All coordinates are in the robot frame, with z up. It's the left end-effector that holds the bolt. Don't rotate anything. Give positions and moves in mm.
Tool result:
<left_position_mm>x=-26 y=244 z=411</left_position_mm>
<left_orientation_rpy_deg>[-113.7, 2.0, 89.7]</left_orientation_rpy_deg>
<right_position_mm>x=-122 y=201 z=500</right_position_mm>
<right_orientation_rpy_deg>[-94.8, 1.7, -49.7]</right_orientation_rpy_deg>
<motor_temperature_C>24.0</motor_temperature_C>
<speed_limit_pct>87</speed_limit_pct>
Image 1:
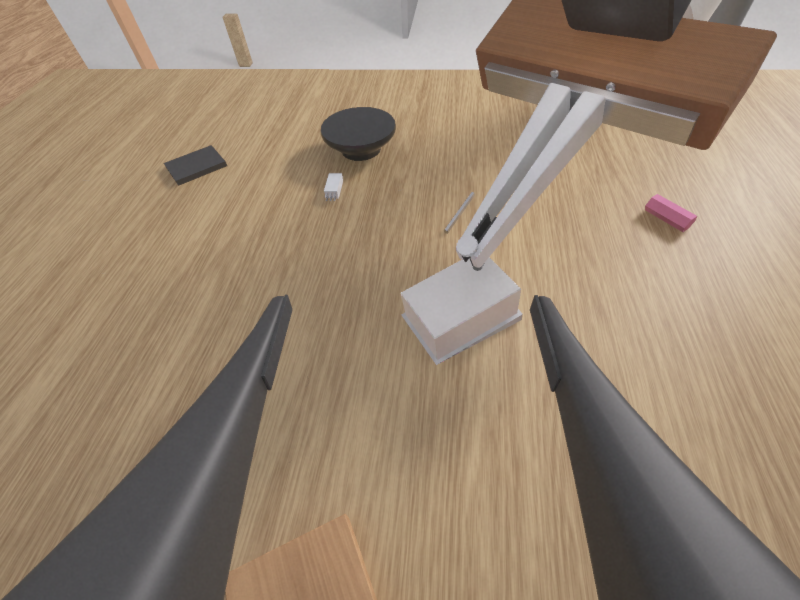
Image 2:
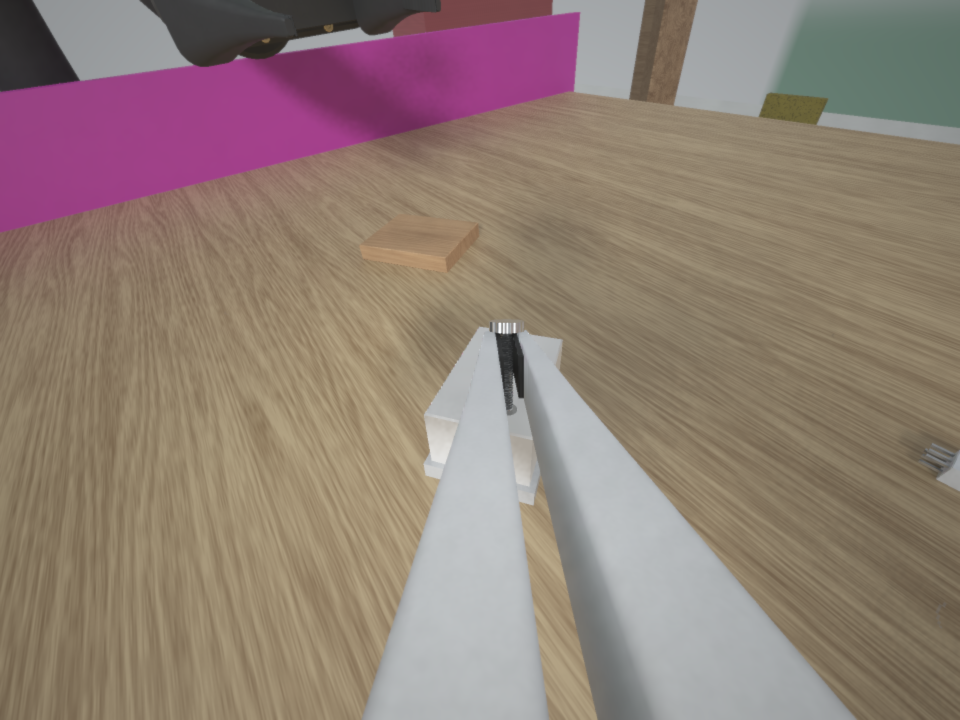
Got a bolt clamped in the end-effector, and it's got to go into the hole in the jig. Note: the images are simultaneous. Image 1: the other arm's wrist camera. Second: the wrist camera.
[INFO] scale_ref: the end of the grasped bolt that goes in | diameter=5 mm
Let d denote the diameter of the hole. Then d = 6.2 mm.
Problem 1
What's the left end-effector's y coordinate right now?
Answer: 244

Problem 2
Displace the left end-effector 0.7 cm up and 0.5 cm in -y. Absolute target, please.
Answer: x=-26 y=239 z=418
